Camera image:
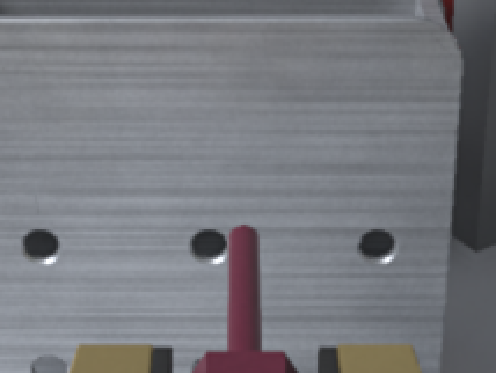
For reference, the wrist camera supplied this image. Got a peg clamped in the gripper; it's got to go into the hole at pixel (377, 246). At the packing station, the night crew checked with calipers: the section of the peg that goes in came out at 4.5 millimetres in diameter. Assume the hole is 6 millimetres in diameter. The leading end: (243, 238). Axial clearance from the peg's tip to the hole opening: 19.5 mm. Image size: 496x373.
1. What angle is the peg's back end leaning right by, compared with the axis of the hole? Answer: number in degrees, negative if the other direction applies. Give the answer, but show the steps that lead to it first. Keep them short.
Leading end at (243, 238)
20 mm back along its center line: (244, 321)
If it were straight, that would be at (244, 322)
The difference has a component of 0.1 px right
At about 7.54 px/mm, that's 0.1 / 7.54 = 0.0 mm
Its back end leans asin(0.0 / 20) = 0° that way
Answer: 0

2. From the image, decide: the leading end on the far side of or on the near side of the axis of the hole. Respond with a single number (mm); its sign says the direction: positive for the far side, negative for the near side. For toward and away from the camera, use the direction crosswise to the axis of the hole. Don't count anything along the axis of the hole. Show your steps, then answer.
Leading end at (243, 238), hole at (377, 246)
Gap along the axis ≈ 19.5 mm
Pushed straight in, it lands at (243, 170)
Its miss has a component of 87.7 px to the near side
Scale that way ≈ 5.29 px/mm
Offset = 87.7 / 5.29 = 16.6 mm
Answer: -16.6
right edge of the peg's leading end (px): (259, 236)
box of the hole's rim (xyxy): [359, 231, 395, 261]
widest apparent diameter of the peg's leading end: 31 px
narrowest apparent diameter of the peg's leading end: 26 px
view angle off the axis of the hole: 34°
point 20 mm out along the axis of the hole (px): (391, 321)
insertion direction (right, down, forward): [0.00, -0.37, 0.93]
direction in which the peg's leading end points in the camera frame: [0.00, -0.37, 0.93]
